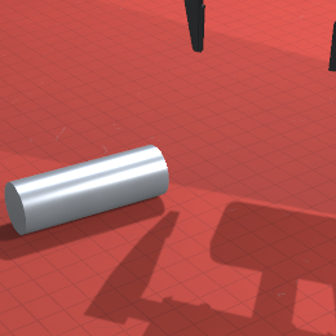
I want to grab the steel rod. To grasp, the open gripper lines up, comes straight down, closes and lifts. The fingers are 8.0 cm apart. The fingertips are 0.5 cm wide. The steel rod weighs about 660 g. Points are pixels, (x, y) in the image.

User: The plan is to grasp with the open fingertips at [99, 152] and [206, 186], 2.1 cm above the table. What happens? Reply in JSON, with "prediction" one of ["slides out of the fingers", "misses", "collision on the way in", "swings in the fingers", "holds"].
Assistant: {"prediction": "slides out of the fingers"}
